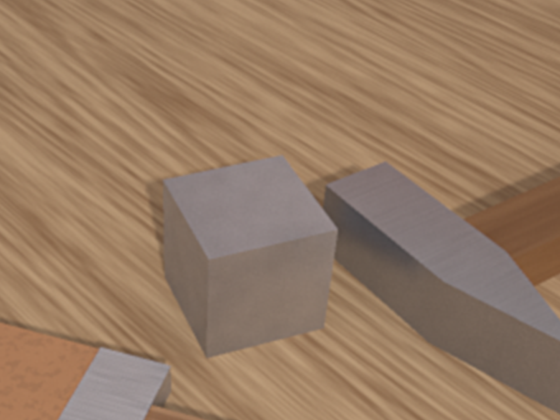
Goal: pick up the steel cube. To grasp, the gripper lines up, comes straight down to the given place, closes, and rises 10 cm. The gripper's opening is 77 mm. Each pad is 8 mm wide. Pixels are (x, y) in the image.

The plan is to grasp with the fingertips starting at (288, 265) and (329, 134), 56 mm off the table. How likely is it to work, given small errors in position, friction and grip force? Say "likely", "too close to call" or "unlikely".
unlikely
